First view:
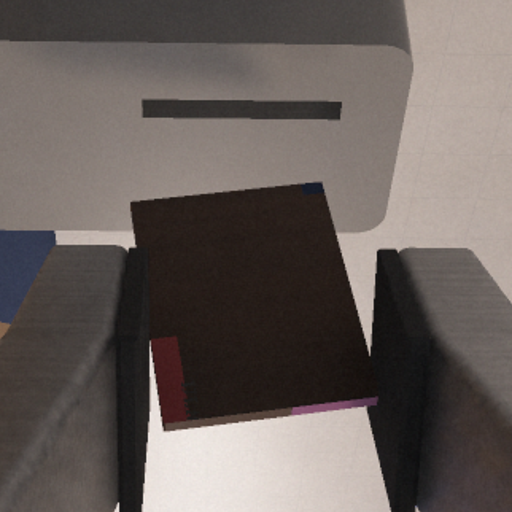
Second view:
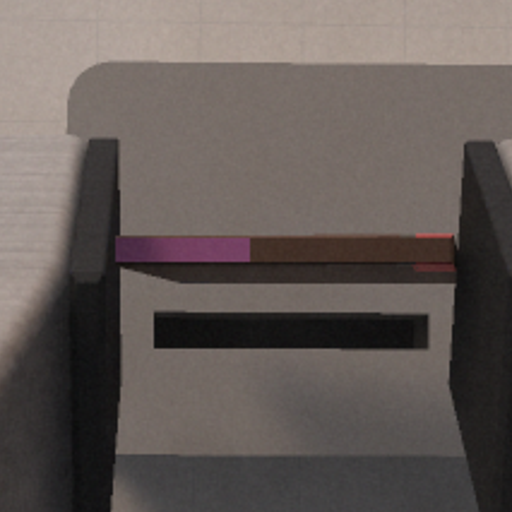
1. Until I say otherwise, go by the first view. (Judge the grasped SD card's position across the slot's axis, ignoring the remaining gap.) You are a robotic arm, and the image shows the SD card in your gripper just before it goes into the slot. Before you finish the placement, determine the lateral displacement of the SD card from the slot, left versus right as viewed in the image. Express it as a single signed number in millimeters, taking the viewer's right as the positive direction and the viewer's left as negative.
-2.1 mm
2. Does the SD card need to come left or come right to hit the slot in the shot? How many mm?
Right, 2.1 mm
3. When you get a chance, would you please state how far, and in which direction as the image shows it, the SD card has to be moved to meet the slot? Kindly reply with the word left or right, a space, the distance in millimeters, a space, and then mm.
right 2.1 mm
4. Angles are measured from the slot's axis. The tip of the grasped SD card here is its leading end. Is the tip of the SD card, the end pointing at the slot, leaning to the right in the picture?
No
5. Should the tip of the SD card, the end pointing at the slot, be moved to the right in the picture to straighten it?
Yes
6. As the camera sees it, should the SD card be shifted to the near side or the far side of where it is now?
the near side
